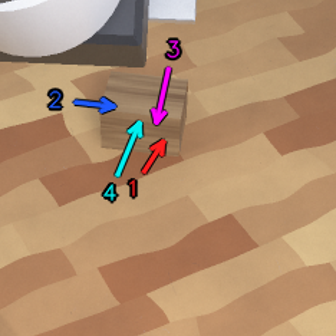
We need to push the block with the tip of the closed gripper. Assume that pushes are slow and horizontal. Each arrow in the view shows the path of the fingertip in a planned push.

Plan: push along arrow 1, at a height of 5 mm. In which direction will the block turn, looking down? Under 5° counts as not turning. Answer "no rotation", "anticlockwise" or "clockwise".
anticlockwise
